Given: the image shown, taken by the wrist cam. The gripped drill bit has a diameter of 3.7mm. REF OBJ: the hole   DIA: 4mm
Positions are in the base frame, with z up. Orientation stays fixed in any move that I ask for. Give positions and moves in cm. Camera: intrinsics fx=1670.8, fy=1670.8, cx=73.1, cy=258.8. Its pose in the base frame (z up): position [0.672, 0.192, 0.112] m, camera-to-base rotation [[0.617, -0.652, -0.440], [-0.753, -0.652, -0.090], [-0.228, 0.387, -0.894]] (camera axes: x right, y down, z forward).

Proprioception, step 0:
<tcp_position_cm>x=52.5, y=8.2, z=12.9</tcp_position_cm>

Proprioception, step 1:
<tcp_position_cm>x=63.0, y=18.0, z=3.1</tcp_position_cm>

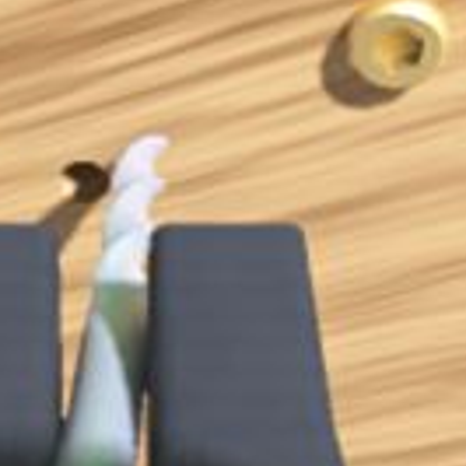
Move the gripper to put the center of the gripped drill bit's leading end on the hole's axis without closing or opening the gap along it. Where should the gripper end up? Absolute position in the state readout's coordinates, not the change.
x=62.3, y=18.1, z=3.0
